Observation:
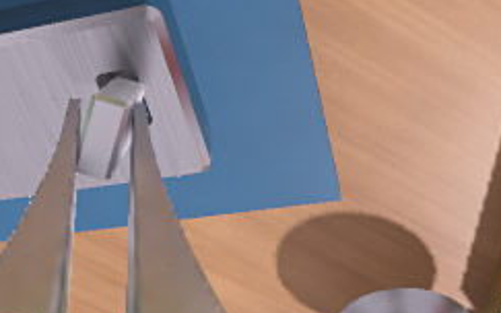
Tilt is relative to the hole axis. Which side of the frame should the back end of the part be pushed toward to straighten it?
Right
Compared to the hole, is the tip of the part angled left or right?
Right.
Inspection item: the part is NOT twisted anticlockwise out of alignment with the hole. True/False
True
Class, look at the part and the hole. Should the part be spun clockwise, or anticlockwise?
anticlockwise
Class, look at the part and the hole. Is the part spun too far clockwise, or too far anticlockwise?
clockwise
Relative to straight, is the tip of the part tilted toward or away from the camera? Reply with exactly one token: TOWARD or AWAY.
AWAY
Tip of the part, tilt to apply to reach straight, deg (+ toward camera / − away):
33°
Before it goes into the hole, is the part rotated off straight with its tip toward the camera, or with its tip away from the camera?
It's rotated with its tip away from the camera.
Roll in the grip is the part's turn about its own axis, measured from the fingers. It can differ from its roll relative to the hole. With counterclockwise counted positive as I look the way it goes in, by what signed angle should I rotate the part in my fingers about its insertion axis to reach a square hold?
13°
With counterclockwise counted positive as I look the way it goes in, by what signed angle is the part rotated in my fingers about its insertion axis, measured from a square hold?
-13°
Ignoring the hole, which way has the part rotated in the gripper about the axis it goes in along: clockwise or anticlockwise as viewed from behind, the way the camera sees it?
clockwise
